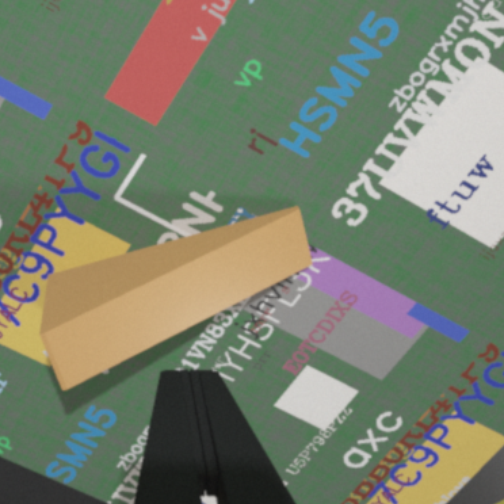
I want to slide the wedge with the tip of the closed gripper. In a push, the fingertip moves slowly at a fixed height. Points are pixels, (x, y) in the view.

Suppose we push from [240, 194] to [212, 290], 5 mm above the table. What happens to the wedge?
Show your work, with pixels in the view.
In the view, it goes mostly down.
The center of mass is at [145, 295]. Projected to the push's height, it's at [144, 283].
The push's line passes right of the center of mass.
Pushing down, right of the center of mass, turns it clockwise.
Answer: It slides, and turns clockwise by about 30° (seen from above).
